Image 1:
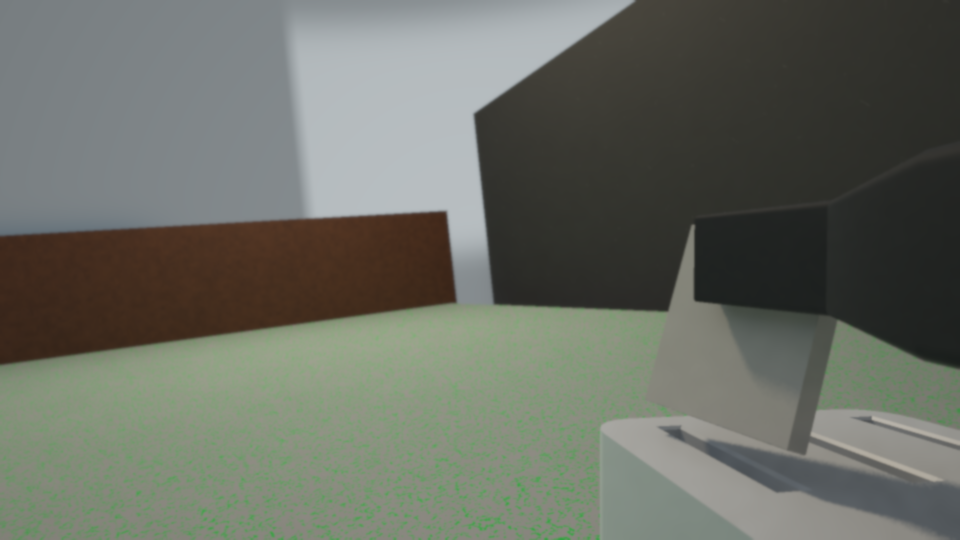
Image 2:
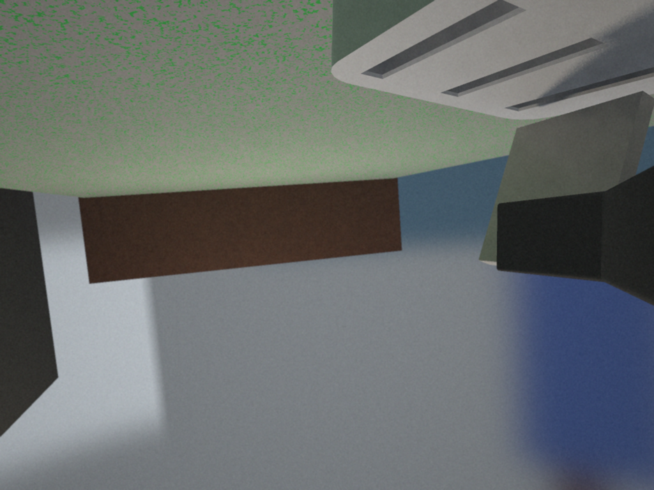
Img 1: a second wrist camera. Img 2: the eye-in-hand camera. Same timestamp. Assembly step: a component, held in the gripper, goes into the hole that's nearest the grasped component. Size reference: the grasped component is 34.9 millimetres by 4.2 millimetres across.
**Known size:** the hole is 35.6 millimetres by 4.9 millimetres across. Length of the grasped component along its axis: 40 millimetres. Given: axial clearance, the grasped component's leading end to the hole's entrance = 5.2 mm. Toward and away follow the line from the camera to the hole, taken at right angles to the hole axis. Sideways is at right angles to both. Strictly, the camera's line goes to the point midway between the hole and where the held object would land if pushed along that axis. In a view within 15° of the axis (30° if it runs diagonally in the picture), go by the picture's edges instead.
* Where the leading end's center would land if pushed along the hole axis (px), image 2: [577, 93]
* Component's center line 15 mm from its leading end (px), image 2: [560, 171]
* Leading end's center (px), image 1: [712, 423]
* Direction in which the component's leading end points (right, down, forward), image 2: [0.30, -0.95, 0.08]
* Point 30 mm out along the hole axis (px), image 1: [719, 289]
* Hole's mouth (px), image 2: [576, 92]
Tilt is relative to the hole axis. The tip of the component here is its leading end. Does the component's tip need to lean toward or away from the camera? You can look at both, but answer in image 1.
It needs to lean away from the camera.
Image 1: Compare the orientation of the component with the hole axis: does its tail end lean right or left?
Right
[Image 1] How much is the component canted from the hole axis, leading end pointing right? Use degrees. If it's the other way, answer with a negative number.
-13
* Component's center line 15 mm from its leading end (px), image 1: [732, 345]
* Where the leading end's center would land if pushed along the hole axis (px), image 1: [712, 452]
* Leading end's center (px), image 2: [576, 115]
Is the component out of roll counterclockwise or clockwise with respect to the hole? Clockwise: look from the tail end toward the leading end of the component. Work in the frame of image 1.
Counterclockwise
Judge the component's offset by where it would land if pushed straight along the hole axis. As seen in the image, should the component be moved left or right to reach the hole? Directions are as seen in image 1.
Right
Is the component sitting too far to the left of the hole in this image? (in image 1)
Yes
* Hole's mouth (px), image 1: [720, 452]
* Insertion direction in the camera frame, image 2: [0.02, -1.00, -0.04]
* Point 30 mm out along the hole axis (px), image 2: [571, 214]
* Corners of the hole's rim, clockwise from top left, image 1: [659, 427], [680, 426], [805, 488], [777, 490]
